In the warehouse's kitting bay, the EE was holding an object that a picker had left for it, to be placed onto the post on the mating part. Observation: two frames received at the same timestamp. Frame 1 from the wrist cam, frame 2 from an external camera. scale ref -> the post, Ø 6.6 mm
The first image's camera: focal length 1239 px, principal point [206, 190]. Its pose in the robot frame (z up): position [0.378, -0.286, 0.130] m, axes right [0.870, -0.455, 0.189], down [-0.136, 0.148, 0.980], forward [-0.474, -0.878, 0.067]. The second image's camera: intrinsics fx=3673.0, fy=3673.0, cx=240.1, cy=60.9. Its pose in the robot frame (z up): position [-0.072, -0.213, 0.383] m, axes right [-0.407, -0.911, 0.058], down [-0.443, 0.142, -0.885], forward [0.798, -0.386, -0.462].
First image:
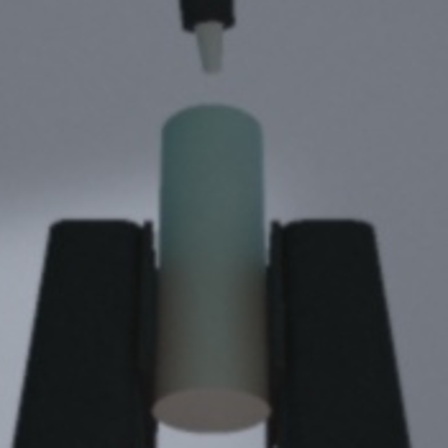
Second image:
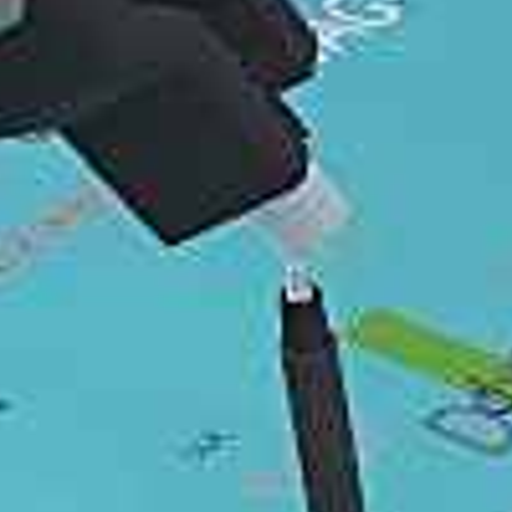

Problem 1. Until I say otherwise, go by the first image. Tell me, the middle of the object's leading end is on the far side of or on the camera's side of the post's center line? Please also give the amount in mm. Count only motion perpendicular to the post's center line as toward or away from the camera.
Far side, 3.3 mm
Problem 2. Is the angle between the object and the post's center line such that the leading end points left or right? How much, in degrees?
Right, 4°
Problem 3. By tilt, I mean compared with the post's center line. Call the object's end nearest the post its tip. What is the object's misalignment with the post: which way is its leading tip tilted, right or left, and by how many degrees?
Right, 4 degrees
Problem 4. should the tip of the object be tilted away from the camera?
no
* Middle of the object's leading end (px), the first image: [212, 133]
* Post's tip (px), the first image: [212, 72]
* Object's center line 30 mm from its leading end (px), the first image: [211, 377]
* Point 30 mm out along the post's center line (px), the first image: [235, 343]
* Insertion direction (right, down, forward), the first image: [-0.08, -0.99, 0.13]
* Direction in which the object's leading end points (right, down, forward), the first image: [0.00, -0.84, 0.54]
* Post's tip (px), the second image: [294, 264]
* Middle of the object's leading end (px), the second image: [311, 228]
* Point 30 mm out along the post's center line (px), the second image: [262, 83]
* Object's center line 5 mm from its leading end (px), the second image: [291, 204]
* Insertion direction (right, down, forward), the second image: [0.15, 0.83, 0.54]
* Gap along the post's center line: 6.2 mm
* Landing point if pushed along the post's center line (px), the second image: [318, 265]
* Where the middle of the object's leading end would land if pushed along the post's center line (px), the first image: [207, 79]
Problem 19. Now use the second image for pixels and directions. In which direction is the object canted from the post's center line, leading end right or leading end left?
Right
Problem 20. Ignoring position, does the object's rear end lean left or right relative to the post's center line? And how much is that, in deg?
Left, 26°
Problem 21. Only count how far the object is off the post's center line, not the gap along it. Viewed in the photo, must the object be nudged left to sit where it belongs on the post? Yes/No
Yes
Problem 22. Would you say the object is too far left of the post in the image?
No
